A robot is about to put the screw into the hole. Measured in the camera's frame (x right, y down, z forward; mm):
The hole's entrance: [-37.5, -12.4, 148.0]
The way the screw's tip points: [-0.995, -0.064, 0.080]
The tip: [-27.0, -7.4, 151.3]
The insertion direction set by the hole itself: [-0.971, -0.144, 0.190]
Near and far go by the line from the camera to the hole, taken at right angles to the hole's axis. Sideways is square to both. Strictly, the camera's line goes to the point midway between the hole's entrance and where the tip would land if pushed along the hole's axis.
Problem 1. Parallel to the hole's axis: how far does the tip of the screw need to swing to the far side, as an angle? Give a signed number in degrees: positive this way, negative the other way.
7
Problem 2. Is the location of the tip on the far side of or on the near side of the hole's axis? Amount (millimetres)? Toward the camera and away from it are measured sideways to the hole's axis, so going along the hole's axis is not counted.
5 mm to the far side
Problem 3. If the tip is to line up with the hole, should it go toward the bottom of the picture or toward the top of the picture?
up
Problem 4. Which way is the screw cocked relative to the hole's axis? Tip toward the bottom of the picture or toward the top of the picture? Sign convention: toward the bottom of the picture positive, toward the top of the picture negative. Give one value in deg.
5
